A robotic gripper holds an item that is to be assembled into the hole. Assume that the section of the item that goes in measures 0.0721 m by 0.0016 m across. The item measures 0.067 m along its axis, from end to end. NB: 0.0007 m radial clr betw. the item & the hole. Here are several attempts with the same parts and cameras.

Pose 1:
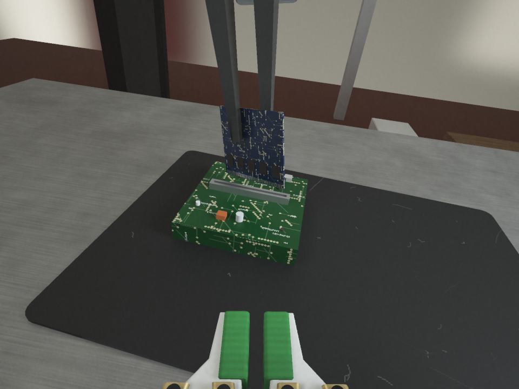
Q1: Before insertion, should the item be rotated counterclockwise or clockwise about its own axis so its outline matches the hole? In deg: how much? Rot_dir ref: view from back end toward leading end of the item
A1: Counterclockwise, 28°
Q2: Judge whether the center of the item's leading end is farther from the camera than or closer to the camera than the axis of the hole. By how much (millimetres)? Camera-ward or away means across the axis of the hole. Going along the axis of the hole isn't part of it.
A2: Farther, 0.9 mm
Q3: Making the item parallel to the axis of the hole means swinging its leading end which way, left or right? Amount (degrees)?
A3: Left, 9°

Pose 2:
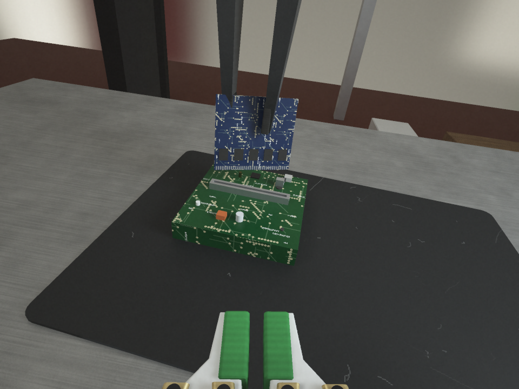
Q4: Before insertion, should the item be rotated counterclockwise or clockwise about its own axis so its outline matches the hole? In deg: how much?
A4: Clockwise, 24°
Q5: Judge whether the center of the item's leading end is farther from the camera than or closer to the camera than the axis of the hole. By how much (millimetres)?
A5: Farther, 4.5 mm
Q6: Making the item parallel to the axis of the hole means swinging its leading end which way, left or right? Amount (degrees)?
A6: Left, 1°

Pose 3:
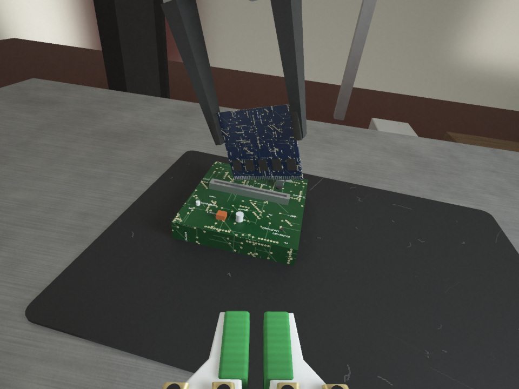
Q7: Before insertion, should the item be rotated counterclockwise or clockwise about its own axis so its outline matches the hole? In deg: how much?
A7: Counterclockwise, 13°
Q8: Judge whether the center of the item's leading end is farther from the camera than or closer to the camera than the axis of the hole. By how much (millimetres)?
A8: Closer, 0.3 mm
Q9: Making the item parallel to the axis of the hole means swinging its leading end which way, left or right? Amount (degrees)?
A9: Left, 18°

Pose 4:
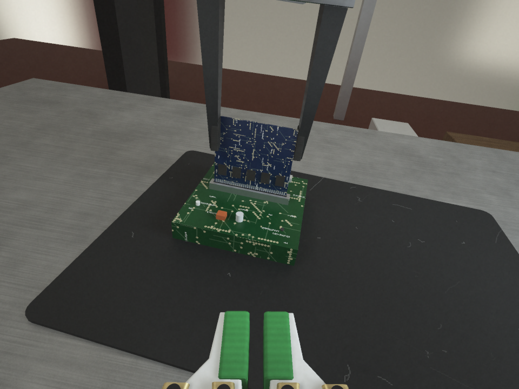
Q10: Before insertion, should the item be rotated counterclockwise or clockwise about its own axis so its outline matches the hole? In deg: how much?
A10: 0°
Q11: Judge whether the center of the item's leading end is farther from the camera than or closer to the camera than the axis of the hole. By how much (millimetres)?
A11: Farther, 0.1 mm
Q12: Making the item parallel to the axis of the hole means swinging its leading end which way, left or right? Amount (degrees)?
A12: 0°

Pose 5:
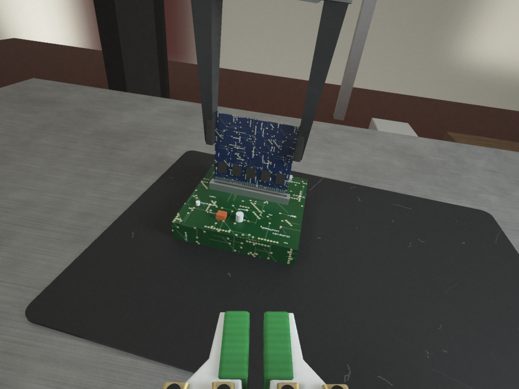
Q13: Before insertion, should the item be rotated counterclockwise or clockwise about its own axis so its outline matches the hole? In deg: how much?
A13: 0°
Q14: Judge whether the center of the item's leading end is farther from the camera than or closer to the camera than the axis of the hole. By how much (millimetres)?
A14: 0.0 mm
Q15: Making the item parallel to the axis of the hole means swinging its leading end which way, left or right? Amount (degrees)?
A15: 0°

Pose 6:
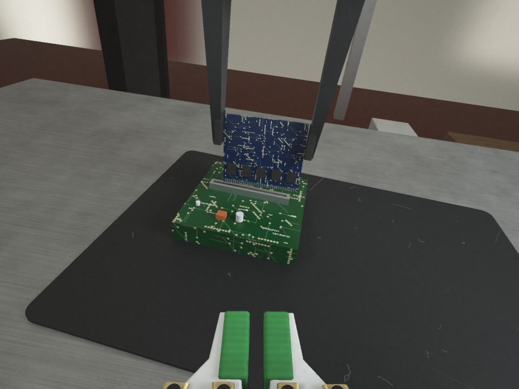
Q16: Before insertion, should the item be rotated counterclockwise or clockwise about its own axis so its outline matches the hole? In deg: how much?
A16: Clockwise, 2°
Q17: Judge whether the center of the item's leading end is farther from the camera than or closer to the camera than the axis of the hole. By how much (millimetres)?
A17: Closer, 2.9 mm
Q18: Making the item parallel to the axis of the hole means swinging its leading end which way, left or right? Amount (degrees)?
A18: Left, 2°
